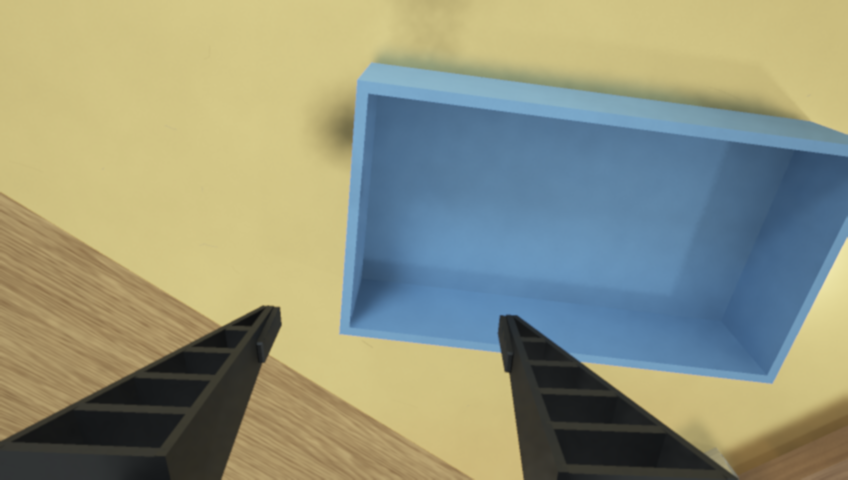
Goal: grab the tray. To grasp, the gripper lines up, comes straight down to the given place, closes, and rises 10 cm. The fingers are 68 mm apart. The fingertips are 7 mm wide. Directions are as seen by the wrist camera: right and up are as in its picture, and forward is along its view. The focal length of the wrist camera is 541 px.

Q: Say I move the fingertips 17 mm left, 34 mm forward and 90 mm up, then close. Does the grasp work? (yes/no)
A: no

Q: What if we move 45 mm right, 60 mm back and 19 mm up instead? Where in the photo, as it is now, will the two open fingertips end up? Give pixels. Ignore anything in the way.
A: (423, 265) and (759, 278)

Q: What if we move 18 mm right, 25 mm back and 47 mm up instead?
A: (326, 152) and (580, 162)

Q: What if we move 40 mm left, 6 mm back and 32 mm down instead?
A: (143, 423) and (368, 432)

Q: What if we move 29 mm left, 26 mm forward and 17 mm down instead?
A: (219, 351) and (407, 358)

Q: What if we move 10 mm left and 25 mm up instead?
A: (248, 235) and (465, 244)

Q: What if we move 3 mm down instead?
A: (281, 325) and (498, 333)

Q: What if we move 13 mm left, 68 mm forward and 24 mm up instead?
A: (293, 239) and (448, 245)

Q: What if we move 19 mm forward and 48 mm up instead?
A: (296, 169) and (490, 177)
